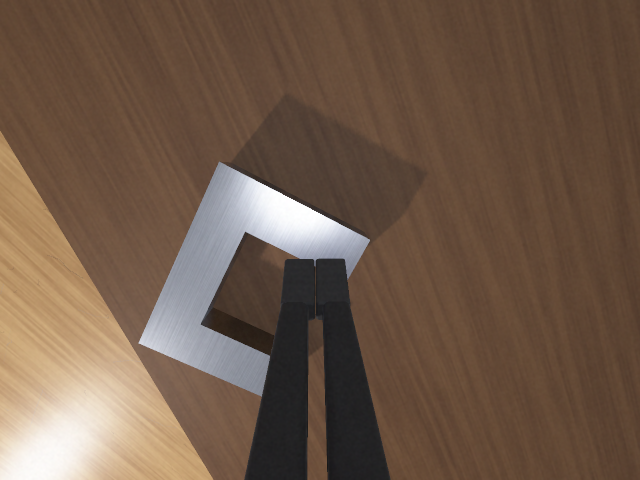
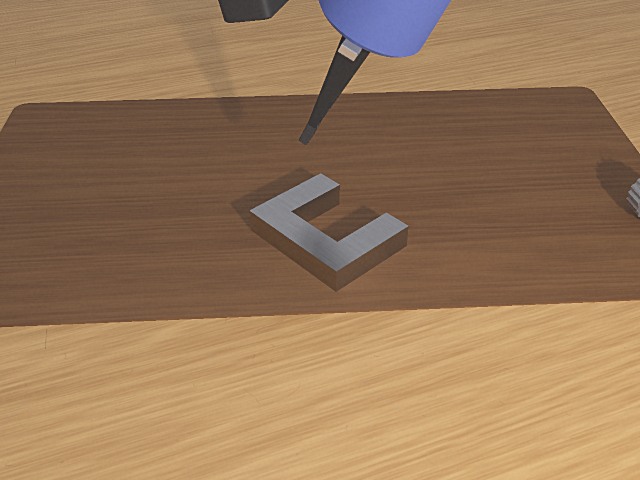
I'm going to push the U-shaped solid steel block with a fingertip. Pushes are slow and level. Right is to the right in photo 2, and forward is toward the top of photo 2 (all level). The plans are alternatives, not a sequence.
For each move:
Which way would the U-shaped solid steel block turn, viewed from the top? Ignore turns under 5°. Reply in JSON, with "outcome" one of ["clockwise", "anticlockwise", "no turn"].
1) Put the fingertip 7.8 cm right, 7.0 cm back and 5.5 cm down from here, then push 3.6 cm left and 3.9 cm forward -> {"outcome": "anticlockwise"}
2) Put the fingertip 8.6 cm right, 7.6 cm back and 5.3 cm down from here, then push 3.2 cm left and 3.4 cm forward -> {"outcome": "anticlockwise"}
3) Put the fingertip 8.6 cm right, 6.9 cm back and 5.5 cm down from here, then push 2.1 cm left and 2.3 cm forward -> {"outcome": "anticlockwise"}
